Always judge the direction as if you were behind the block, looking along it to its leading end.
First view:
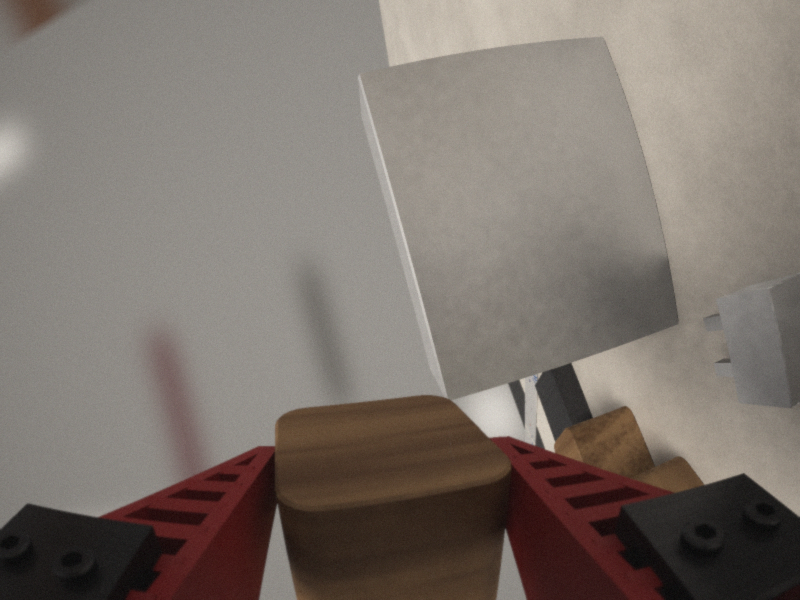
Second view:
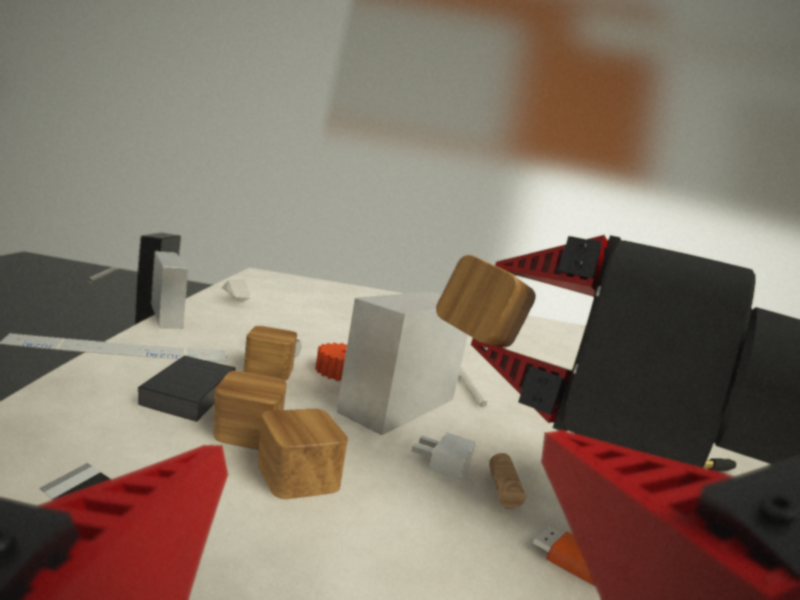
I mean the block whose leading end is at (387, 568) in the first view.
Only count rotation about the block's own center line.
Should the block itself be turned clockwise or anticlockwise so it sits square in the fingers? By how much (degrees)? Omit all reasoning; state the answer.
Clockwise, 11°
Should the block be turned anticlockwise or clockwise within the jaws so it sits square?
Clockwise
